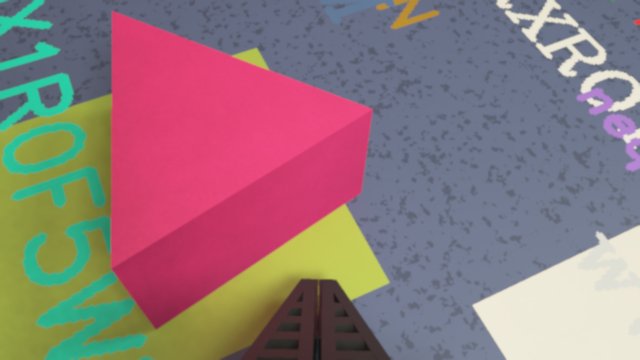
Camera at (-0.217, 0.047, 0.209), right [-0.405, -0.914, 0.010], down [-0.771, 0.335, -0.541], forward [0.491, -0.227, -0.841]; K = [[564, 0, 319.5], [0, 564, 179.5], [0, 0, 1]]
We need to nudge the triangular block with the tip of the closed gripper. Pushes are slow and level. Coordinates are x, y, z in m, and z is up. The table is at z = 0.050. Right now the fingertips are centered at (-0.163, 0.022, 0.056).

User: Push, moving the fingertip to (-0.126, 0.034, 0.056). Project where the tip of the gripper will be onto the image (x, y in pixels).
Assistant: (235, 204)

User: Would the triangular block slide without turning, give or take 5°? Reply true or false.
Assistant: true
